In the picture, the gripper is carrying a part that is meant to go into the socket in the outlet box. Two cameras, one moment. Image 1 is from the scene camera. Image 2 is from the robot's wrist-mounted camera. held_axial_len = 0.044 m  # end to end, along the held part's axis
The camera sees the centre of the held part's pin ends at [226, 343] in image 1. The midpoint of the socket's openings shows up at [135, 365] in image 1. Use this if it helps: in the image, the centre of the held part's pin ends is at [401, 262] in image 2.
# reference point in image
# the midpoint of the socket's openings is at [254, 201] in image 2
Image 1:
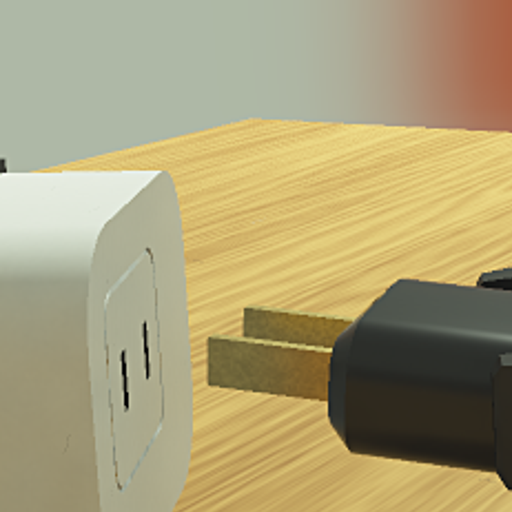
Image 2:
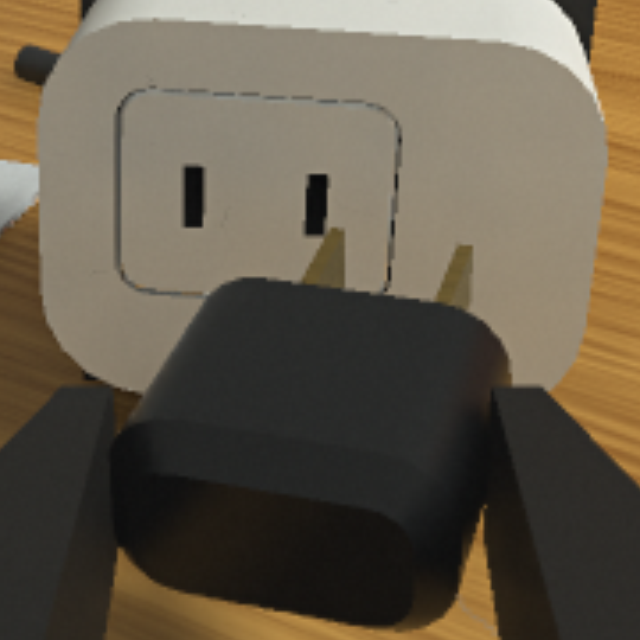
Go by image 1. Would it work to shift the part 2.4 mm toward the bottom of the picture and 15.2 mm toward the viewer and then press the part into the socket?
Not yet. Swing the part's tail end 8 degrees toward the top of the picture and 11 degrees away from the viewer, pivoting on its tip. Roll it 3 degrees clockwise, as seen from its tail end. Then make that move, and slide it straight in.

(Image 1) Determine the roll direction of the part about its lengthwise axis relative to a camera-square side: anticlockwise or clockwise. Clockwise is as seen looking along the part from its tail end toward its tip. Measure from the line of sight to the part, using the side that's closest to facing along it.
anticlockwise
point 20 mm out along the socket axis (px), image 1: [307, 362]
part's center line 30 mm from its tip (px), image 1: [458, 373]
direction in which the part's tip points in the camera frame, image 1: [-0.98, -0.12, 0.18]
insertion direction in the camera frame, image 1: [-1.00, 0.02, 0.00]
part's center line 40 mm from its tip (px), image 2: [283, 516]
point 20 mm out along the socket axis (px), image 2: [234, 290]
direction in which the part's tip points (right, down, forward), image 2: [0.28, -0.45, 0.85]
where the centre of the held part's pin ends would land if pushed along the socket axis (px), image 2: [402, 227]
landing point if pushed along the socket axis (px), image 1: [160, 344]

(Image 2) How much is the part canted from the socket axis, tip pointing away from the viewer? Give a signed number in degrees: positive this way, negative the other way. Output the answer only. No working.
-6

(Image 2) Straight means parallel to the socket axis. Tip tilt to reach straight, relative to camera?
6° away from the camera.
